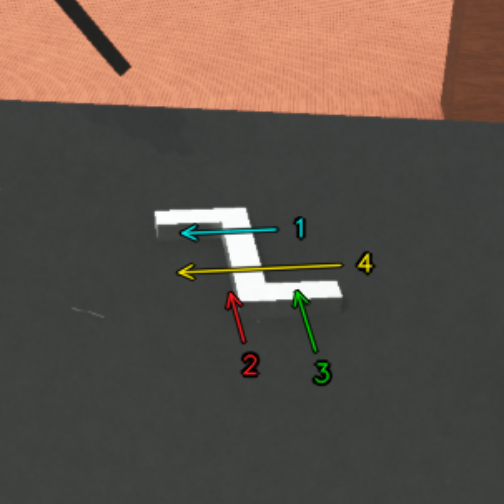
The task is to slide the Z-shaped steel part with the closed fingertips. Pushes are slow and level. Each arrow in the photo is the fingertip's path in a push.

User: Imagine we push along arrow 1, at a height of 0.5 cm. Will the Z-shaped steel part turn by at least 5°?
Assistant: Yes
